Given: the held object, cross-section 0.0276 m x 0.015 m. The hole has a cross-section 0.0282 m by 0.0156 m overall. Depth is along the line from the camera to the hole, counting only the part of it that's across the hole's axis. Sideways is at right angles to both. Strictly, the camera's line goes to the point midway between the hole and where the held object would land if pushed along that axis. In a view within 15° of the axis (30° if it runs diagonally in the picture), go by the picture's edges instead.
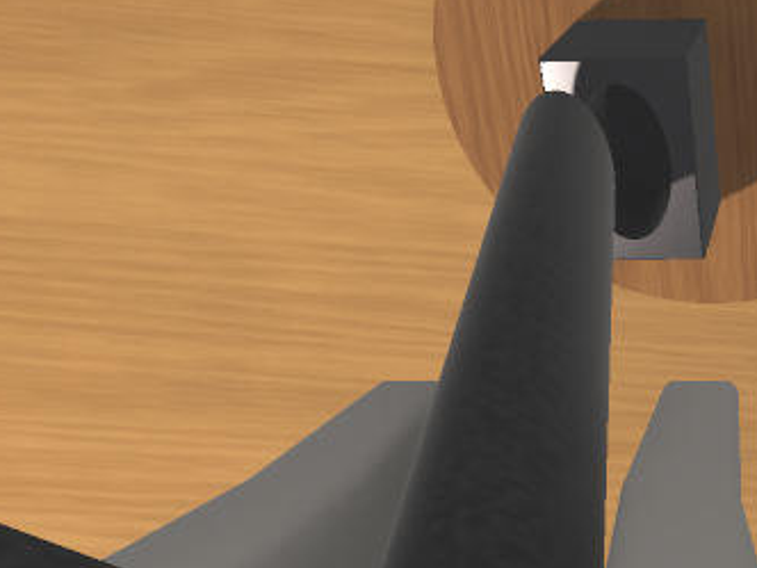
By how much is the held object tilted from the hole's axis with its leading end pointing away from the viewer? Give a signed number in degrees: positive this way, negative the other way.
8

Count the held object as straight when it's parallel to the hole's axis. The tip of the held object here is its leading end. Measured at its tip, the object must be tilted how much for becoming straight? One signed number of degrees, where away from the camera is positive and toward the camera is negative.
-8°

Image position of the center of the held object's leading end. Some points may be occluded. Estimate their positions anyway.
[565, 175]

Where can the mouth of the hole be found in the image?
[625, 165]

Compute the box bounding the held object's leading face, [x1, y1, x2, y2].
[514, 91, 614, 254]

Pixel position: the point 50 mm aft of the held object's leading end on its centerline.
[541, 331]

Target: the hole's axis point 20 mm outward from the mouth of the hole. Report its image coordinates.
[599, 214]

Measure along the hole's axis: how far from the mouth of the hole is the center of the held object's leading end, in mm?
12.2 mm

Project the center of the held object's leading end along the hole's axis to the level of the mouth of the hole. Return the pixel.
[583, 147]

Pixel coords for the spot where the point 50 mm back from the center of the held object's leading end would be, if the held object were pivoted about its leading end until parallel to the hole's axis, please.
[454, 347]

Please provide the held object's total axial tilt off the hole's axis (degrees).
11 deg
